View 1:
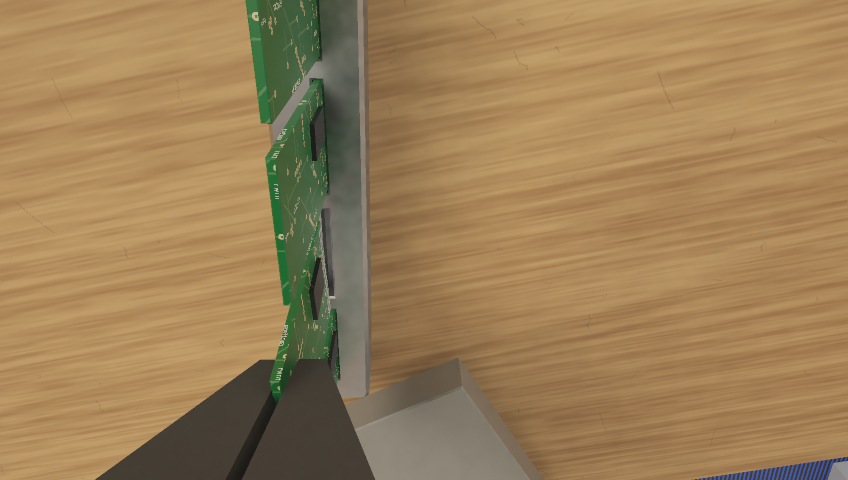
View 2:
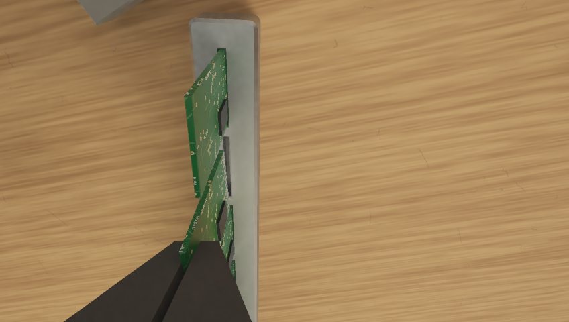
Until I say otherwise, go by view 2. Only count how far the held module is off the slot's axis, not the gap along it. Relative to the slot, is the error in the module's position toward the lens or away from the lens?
Away from the lens

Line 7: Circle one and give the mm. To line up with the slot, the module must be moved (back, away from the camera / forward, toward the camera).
Forward, toward the camera, 1.1 mm

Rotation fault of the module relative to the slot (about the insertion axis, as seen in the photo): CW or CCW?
CCW

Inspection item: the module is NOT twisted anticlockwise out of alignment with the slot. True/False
False
